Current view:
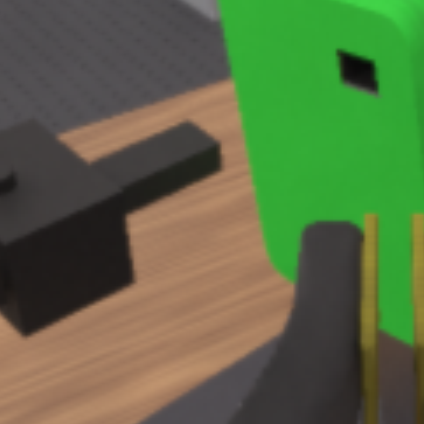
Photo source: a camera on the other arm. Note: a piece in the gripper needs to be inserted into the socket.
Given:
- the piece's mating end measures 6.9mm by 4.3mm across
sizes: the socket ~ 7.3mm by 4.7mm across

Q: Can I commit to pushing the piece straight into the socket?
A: No. Turn the piece 10.4° counterclockwise, as seen from its back end. Then push it straight in.
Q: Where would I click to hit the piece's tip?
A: [206, 144]
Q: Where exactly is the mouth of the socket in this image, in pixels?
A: [357, 72]
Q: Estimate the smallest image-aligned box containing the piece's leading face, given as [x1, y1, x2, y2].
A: [189, 118, 223, 170]
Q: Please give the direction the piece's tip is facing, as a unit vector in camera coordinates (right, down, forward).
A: [0.74, -0.41, 0.54]
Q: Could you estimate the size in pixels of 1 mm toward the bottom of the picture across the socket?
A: 7.4
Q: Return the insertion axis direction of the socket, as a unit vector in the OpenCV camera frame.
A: [0.72, -0.42, 0.56]
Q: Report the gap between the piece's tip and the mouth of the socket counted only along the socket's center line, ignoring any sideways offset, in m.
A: 0.0259
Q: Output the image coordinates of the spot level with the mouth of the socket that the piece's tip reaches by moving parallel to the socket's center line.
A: [358, 72]
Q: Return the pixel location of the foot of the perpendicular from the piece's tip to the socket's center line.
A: [206, 145]
